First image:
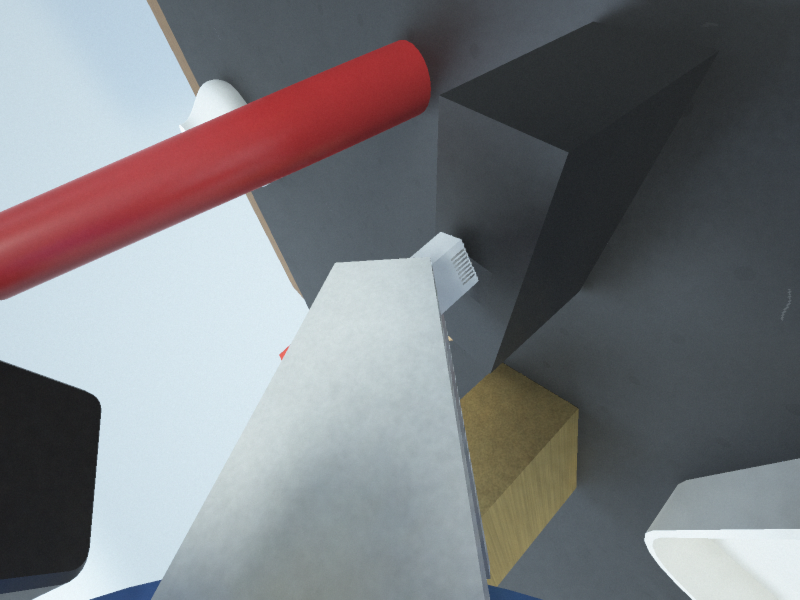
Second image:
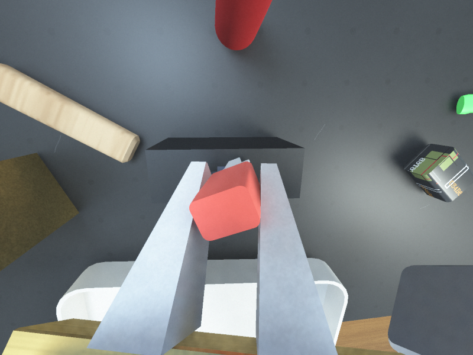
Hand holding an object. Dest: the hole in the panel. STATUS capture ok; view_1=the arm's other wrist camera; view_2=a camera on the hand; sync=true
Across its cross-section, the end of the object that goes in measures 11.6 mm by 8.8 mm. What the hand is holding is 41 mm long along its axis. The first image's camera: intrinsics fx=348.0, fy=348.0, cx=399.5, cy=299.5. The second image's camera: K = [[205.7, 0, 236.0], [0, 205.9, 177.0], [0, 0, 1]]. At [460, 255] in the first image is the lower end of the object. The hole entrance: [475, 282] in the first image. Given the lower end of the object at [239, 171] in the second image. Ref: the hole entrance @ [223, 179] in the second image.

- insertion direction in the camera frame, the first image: [0.76, -0.55, 0.34]

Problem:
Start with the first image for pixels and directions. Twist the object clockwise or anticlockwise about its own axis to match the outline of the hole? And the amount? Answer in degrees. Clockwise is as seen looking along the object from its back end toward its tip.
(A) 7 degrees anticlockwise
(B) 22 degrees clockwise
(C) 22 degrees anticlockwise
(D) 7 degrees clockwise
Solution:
B

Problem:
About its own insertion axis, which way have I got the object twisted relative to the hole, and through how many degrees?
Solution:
Counterclockwise, through 22 degrees.

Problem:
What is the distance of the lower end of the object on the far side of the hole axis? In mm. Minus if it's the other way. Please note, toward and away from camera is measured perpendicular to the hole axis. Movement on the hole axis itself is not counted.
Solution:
-3.9
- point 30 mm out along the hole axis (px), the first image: [369, 364]
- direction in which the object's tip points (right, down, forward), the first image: [0.74, -0.65, 0.17]

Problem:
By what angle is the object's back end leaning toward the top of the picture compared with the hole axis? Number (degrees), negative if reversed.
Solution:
-5
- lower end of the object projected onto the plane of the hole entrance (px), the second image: [238, 170]
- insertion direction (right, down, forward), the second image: [-0.10, -0.30, 0.95]
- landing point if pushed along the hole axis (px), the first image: [465, 252]
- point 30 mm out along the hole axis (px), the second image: [227, 210]
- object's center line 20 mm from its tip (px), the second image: [233, 186]
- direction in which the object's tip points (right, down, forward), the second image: [0.10, -0.29, 0.95]

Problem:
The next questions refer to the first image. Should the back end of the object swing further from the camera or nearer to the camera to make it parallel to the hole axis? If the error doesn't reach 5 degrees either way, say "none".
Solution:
nearer
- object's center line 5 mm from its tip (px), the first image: [443, 270]
